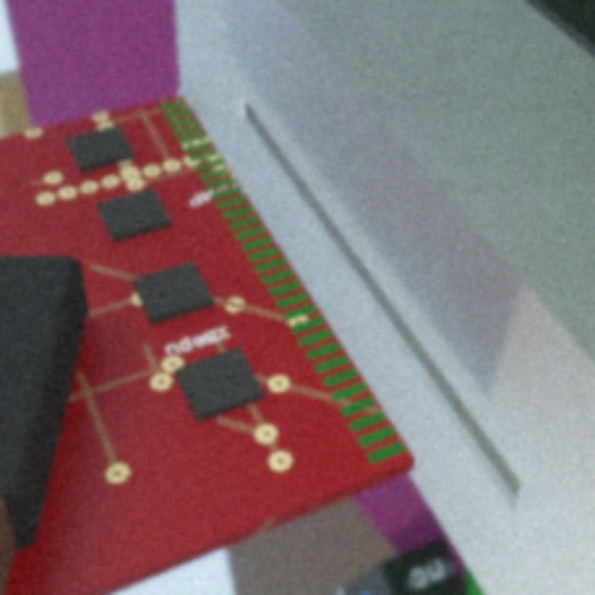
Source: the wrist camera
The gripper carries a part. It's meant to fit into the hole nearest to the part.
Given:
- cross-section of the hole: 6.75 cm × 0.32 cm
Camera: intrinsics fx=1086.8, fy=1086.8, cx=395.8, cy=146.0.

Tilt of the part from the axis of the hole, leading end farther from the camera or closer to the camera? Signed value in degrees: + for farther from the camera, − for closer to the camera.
-1
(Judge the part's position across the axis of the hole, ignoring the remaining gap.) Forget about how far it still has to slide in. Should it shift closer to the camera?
Yes
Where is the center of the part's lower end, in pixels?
(278, 248)
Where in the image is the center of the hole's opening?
(351, 263)
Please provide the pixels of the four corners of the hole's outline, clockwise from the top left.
(240, 97), (516, 482), (511, 503), (241, 117)
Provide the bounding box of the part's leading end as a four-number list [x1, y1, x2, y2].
[186, 99, 410, 460]
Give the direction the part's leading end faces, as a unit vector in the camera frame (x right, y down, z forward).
[0.88, -0.24, 0.40]
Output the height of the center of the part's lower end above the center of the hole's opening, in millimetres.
6.4
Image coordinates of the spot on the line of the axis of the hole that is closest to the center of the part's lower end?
(299, 279)
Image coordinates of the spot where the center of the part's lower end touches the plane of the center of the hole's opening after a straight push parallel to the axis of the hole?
(328, 233)
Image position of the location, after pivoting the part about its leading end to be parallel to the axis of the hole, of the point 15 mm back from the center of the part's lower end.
(150, 285)
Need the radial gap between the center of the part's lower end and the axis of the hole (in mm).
6.0
